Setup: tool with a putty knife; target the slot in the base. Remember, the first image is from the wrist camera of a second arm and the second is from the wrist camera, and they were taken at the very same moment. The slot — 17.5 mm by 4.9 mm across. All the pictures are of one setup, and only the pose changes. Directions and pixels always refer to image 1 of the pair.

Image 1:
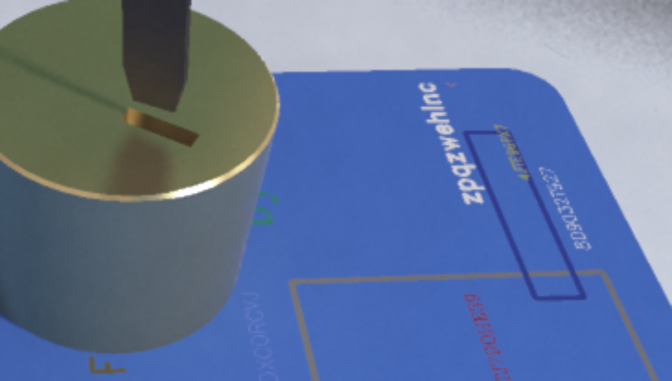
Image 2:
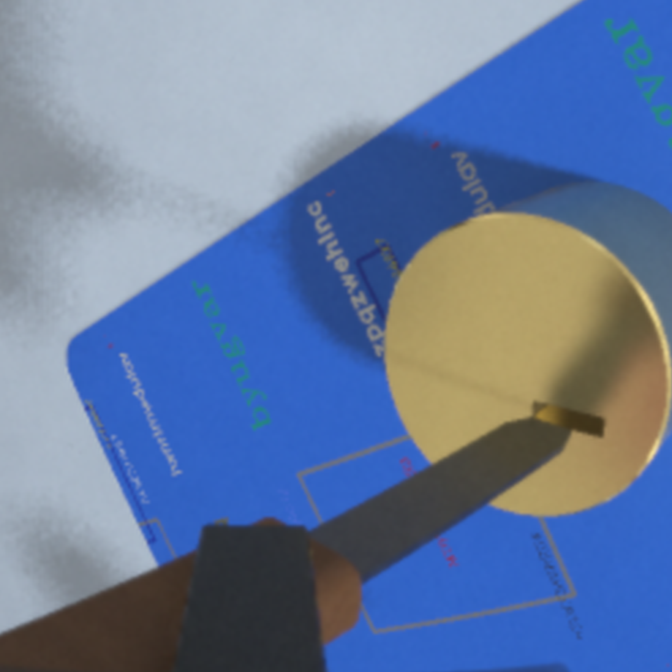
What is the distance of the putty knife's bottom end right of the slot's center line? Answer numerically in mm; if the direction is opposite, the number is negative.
-1.7
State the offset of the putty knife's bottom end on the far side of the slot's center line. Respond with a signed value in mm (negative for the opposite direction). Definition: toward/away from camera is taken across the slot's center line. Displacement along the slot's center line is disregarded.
0.7
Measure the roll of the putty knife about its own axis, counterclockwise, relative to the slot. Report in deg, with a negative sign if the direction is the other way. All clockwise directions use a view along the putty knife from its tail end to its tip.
-3
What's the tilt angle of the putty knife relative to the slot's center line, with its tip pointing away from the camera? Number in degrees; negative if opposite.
-4
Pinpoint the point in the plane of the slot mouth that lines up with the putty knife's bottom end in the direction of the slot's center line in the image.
[152, 124]

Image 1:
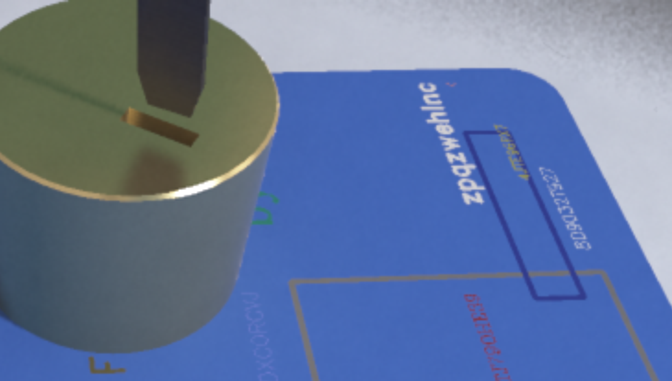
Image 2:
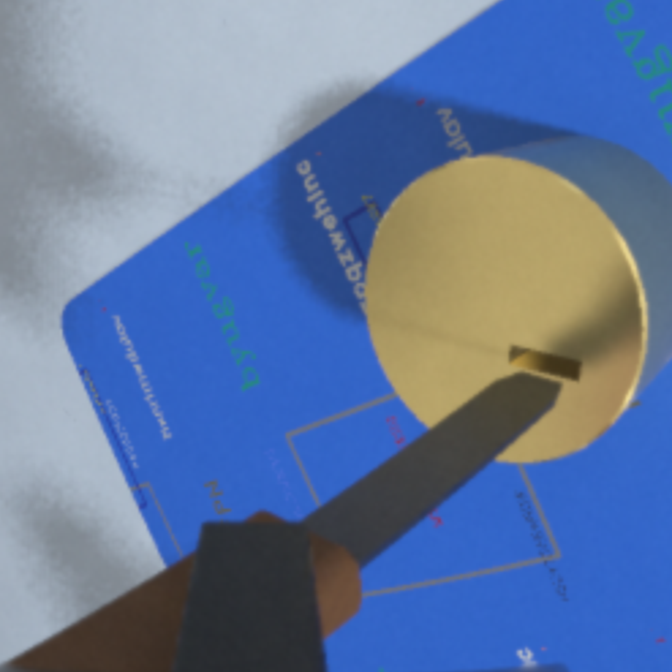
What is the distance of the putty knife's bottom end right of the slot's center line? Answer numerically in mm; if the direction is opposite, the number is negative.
1.7
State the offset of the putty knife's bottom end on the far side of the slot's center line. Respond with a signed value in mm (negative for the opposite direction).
-1.8
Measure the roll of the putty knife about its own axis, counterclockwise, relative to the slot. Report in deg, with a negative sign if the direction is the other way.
0
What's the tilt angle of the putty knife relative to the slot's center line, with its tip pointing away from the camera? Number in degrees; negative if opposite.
4
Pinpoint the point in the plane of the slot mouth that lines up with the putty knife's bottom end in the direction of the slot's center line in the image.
[166, 133]
